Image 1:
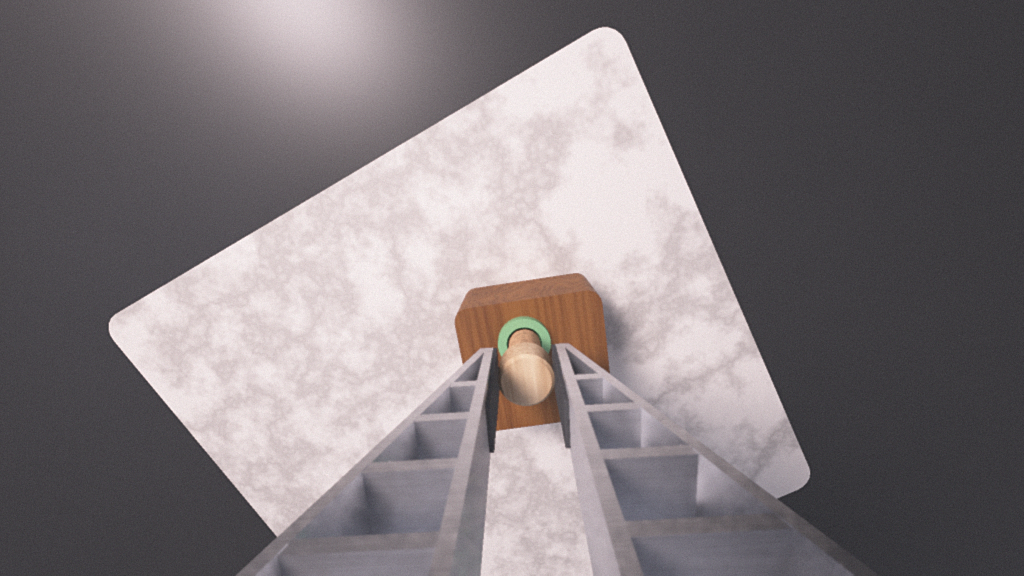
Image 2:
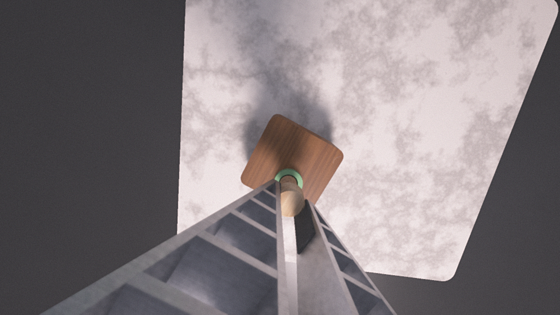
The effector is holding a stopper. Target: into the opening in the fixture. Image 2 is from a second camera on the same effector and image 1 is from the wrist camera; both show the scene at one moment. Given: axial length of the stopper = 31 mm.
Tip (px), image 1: (524, 344)
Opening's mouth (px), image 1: (524, 344)
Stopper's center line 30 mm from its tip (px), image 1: (526, 380)
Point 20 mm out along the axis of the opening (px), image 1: (525, 366)
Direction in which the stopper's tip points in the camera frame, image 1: [0.00, -0.24, 0.97]
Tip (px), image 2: (288, 183)
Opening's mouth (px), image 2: (288, 183)
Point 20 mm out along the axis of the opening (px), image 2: (289, 195)
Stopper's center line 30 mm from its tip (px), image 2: (289, 203)
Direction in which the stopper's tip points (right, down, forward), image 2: [0.00, -0.24, 0.97]
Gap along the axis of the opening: 0.2 mm
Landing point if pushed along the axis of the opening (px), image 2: (288, 183)
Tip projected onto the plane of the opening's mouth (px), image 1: (524, 344)
